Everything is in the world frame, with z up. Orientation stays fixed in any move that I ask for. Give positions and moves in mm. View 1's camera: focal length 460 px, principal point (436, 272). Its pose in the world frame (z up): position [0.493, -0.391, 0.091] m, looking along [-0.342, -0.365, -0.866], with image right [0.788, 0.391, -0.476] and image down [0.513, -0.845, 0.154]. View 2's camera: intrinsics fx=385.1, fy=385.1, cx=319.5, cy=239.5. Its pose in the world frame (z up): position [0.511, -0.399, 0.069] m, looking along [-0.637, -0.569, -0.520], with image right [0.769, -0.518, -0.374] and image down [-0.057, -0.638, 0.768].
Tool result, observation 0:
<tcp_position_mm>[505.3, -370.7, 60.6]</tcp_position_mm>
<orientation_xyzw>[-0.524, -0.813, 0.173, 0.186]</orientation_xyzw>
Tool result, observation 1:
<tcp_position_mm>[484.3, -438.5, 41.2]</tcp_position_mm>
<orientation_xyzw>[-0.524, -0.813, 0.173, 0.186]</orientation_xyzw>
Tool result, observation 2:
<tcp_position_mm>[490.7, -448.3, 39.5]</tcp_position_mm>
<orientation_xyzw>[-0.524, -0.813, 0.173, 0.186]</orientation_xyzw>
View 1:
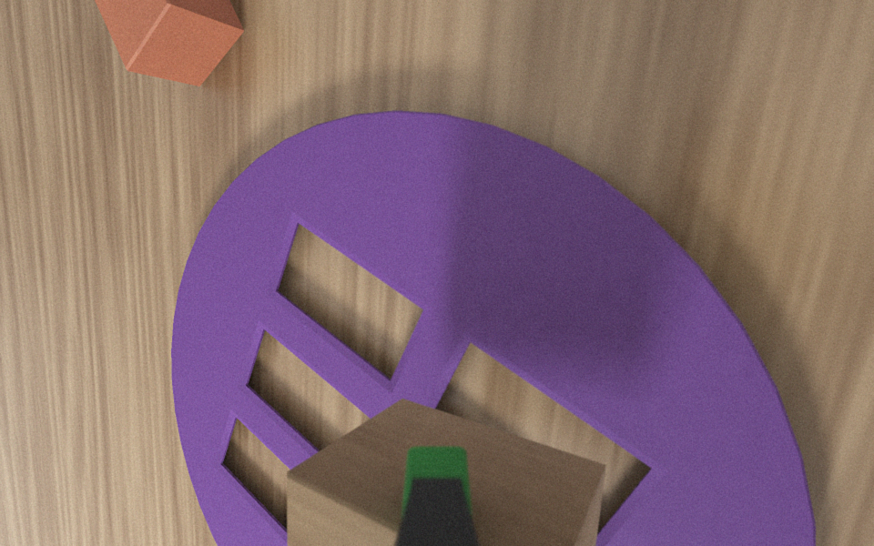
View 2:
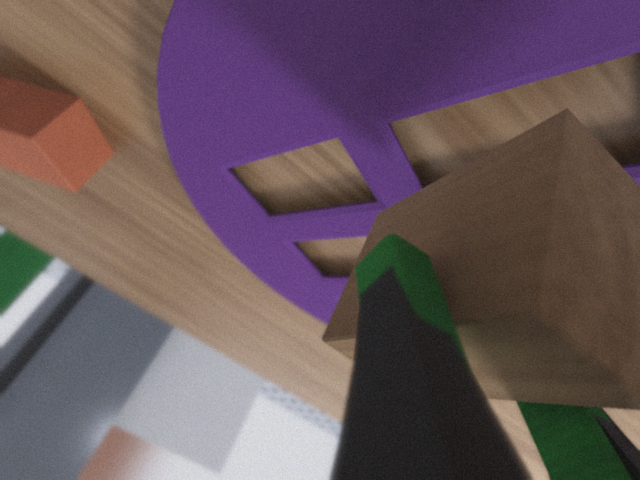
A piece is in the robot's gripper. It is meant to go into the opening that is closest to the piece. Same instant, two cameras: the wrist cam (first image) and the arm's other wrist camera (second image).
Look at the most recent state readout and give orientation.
[-0.524, -0.813, 0.173, 0.186]
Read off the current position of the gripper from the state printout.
[490.7, -448.3, 39.5]
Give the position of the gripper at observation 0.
[505.3, -370.7, 60.6]
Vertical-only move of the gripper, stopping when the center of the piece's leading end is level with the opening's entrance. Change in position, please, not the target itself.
[0.0, 0.0, -13.5]
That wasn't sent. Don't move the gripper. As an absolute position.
[490.7, -448.3, 39.5]
